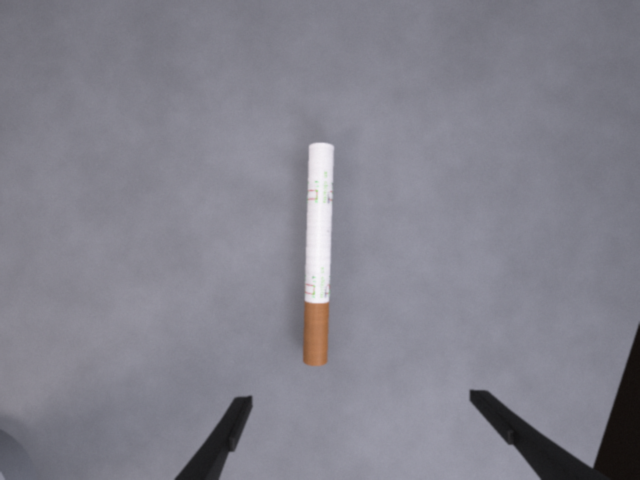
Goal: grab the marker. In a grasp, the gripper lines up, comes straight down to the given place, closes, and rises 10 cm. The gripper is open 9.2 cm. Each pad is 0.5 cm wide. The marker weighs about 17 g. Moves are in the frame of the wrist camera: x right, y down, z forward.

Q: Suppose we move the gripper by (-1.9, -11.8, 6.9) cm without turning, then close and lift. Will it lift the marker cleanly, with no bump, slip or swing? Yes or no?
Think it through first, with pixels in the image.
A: Open fingertips: (246, 164) and (386, 159)
Their height above the table: 0.6 cm
Way in: clear.
The fingers overlap it by 1.0 cm from their tips.
Width at the pads: 1.5 cm
Once gripped, the pads press on it head-on.
Weight: about 17 g
Center of mass: (318, 255), 6.1 cm horizontally from the middle of where it's gripped
The pads can hold that.
Answer: Yes
